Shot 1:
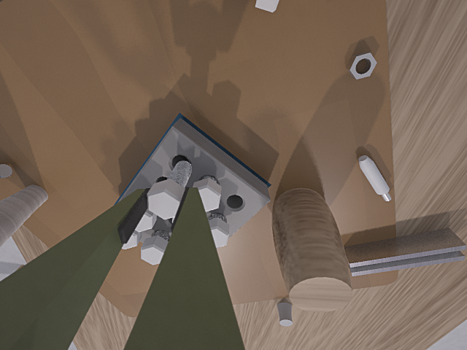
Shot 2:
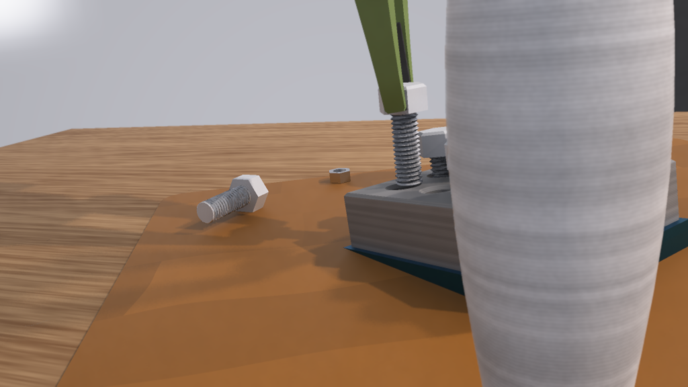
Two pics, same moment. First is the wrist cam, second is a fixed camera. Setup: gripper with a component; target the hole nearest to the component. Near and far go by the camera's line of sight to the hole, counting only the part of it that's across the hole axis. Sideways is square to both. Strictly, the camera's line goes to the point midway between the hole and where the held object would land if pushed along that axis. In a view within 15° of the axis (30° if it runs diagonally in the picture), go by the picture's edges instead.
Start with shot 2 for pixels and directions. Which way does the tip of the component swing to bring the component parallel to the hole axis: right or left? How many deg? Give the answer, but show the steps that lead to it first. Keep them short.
Tip at (409, 182)
30 mm back along its center line: (403, 114)
If it were straight, that would be at (400, 114)
The difference has a component of 3.8 px right
At about 2.36 px/mm, that's 3.8 / 2.36 = 1.6 mm
Its rear end leans asin(1.6 / 30) = 3° that way, so its tip points left
=> 3° right

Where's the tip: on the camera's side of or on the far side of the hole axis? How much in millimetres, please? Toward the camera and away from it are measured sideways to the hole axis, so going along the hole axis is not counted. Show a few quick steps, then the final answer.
Shot 2: tip at (409, 182), hole at (403, 185)
Shot 1: tip at (184, 167), hole at (180, 164)
Let g be the gap along the axis, d the offset away from shot 2's camera, and s the offset to the right in shot 2
s ≈ 2.8 mm
In shot 2 it looks 1.0 mm out along the axis: 0.98 g + 0.18 d = 1.0
In shot 1 it looks 3.5 mm across the axis (right is positive): 0.75 d + 0.67 s = 3.5
Solving: g = 0.6 mm, d = 2.2 mm
=> 2.2 mm to the far side

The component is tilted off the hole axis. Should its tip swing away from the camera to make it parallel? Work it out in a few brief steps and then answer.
If it were straight, the component would be seen about 80° from end-on
It's seen about 76° from end-on
Its rear end leans 80 - 76 = 4° towards the camera, so its tip points away from the camera
=> No
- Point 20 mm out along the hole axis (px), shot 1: (172, 177)
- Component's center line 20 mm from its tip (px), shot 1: (176, 183)
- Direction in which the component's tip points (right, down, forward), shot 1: [0.08, -0.51, 0.86]
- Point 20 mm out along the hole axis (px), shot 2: (396, 140)
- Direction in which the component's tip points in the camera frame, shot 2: [0.10, 0.96, 0.25]
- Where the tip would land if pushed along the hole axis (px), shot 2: (409, 184)
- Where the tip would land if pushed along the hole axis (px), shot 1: (184, 167)
